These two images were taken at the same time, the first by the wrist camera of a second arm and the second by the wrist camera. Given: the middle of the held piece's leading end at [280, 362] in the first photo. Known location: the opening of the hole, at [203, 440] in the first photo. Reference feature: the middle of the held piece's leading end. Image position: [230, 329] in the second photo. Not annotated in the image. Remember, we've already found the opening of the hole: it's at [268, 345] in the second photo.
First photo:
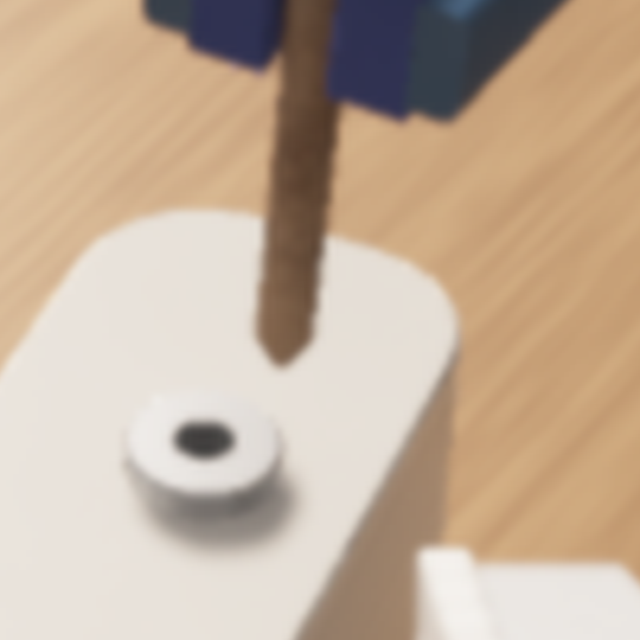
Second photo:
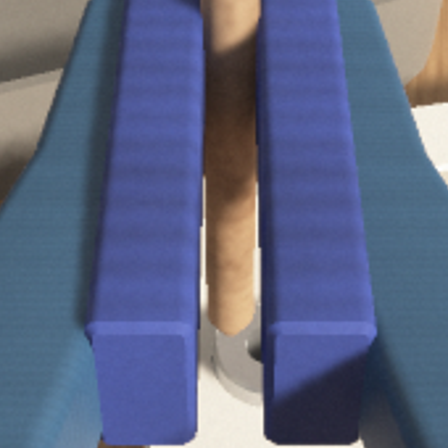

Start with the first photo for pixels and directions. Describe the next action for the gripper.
Swing the held piece's top 3° left, pivoting on its bottom. Move the held piece 5.5 mm left and 1.4 mm closer to the camera. Then push it straight in.
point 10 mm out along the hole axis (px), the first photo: [206, 338]
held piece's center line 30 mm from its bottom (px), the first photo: [316, 44]
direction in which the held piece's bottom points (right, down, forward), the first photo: [-0.02, 0.78, 0.63]
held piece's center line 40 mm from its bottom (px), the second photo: [230, 11]
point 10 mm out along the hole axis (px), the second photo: [276, 284]
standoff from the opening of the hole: 6.8 mm
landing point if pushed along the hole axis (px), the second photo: [226, 370]
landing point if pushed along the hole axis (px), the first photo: [278, 430]
